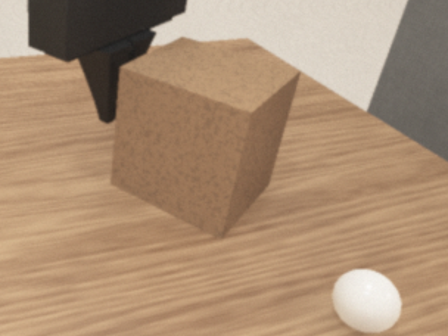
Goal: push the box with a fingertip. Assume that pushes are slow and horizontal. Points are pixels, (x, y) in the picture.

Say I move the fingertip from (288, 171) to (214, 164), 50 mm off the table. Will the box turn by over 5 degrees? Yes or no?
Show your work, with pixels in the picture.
In the picture, it goes mostly left.
The center of mass is at (200, 130).
The push's line passes below the center of mass.
Pushing left, below the center of mass, turns it clockwise.
Answer: Yes
